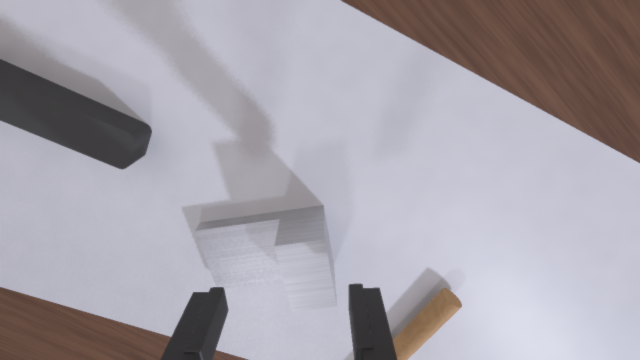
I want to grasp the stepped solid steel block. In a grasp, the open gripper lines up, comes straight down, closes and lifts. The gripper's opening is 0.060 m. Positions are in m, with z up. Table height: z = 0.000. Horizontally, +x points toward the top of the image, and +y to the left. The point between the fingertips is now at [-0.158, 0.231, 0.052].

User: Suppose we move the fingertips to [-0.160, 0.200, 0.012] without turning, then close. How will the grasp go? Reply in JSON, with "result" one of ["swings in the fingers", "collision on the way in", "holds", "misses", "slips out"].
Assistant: {"result": "collision on the way in"}
